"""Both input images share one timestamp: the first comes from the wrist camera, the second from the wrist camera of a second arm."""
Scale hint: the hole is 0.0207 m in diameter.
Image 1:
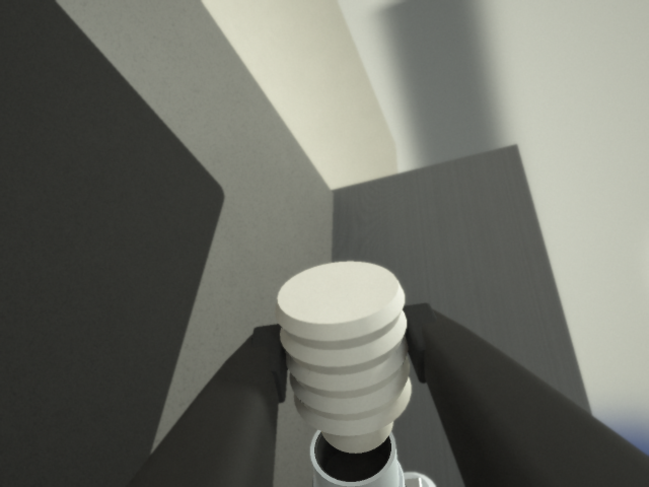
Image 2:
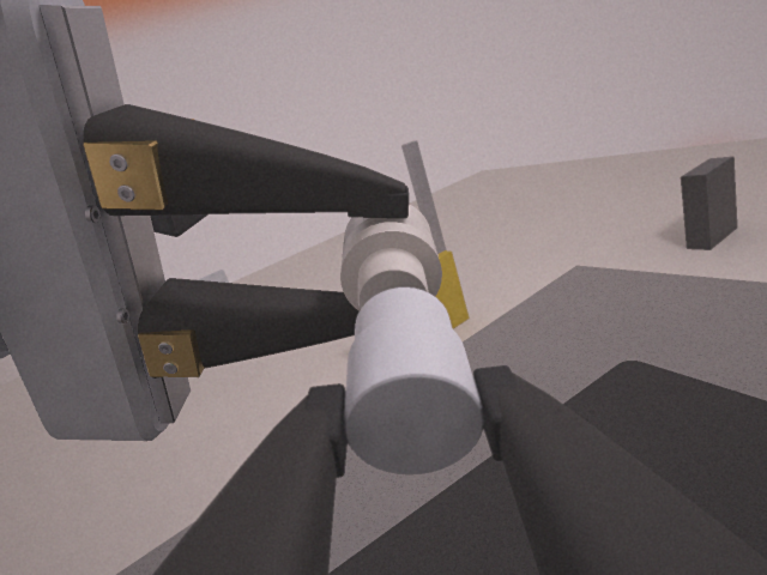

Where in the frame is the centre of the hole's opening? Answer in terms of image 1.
(352, 445)
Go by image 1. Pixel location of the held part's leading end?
(356, 423)
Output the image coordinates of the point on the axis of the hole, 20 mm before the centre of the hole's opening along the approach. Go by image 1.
(344, 391)
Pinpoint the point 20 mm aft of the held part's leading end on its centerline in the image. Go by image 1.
(348, 363)
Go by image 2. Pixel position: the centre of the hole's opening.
(402, 328)
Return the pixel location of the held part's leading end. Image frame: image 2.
(393, 300)
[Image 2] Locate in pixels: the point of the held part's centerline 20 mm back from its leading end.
(390, 266)
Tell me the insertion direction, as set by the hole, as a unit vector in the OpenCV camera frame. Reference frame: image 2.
[0.03, 0.50, -0.86]
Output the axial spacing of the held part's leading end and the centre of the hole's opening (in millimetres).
10
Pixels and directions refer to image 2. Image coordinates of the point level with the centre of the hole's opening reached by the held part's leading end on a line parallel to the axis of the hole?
(395, 321)
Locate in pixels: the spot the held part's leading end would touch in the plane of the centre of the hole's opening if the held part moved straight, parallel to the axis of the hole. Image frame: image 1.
(360, 450)
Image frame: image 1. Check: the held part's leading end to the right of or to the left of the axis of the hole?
right
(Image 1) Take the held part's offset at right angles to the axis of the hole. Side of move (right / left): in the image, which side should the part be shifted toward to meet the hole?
Left
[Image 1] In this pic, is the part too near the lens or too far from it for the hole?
Too near
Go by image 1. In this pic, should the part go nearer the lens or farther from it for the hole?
Farther
